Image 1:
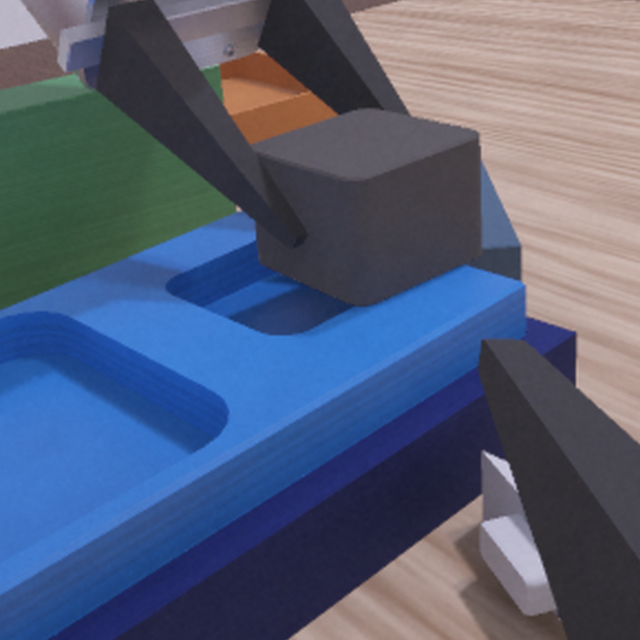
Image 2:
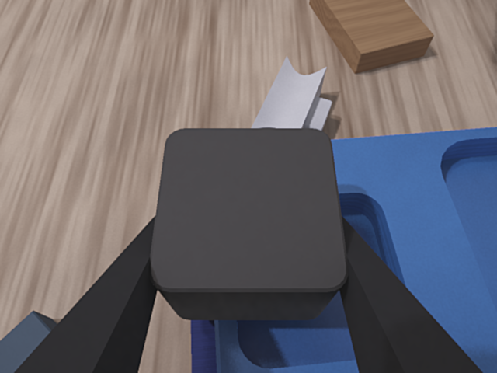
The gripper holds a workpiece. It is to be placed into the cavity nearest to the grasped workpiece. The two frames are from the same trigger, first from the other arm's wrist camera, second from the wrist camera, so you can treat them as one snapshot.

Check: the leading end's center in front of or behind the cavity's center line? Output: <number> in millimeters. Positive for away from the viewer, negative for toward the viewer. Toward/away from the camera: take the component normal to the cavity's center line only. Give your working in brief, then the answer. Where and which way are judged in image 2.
Image 2: leading end at (248, 247), cavity at (317, 270)
Image 1: leading end at (368, 258), cavity at (288, 276)
Let g be the gap along the axis, d the offset away from image 2's camera, and s the offset to the right in image 2
s ≈ -23.2 mm
In image 2 it looks -4.1 mm out along the axis: 0.34 g + 0.91 d + 0.25 s = -4.1
In image 1 it looks 2.9 mm out along the axis: 0.91 g - 0.39 d - 0.15 s = 2.9
Solving: g = 0.1 mm, d = 1.8 mm
Final answer: 1.8
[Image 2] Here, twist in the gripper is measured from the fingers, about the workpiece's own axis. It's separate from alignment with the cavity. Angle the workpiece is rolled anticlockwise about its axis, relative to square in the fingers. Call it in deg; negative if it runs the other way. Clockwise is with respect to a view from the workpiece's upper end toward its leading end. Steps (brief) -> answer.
Across its leading end, its midline runs from (180, 247) to (316, 247)
Square in the fingers, that would run from (180, 247) to (316, 247)
So it's rolled about 0°
Final answer: 0
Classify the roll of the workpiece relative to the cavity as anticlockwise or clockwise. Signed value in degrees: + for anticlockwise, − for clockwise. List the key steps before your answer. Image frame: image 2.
Across its leading end, its midline runs from (180, 247) to (316, 247)
Matched to the cavity, that would run from (180, 253) to (315, 241)
So it's rolled about 5° clockwise
Final answer: -5
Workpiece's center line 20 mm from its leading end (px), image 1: (363, 190)
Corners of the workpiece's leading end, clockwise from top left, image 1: (254, 262), (372, 215), (487, 253), (362, 310)
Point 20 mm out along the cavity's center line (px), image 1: (281, 208)
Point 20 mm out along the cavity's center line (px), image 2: (328, 248)
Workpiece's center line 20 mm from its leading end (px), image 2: (248, 222)
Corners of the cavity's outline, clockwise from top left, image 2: (227, 203), (377, 190), (425, 352), (240, 371)
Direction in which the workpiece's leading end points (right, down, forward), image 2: [0.00, 0.49, 0.87]
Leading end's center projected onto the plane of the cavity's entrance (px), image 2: (248, 247)
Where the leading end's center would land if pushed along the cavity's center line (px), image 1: (368, 258)
